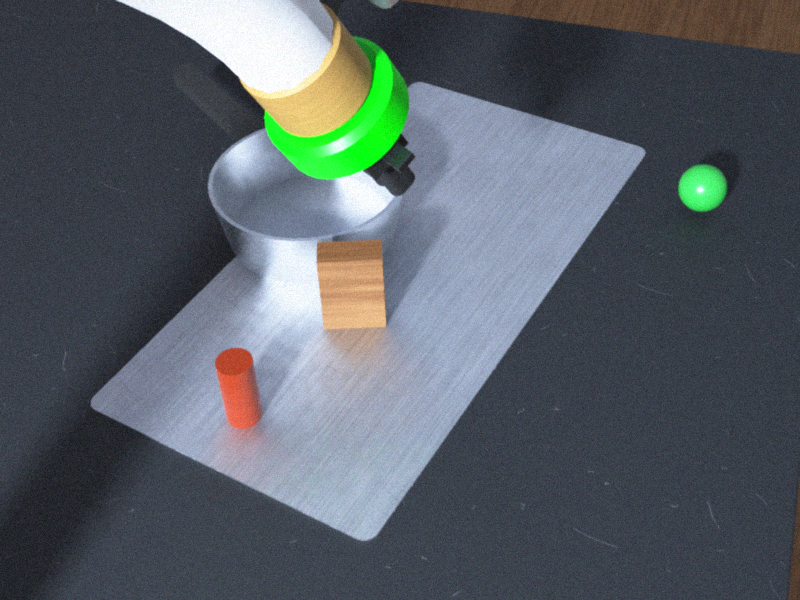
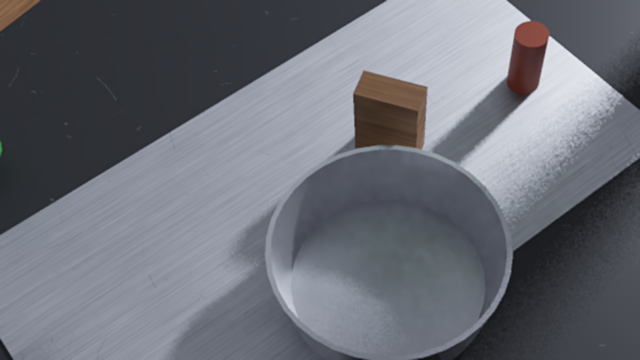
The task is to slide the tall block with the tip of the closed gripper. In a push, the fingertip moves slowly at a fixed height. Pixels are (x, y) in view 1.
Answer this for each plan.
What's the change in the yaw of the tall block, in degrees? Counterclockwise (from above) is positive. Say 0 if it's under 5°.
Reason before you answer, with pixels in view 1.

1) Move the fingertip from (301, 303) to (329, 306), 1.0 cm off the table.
Center of mass: (352, 285)
The line of the push goes through the center of mass.
That leaves almost no lever to turn it.
Answer: 0
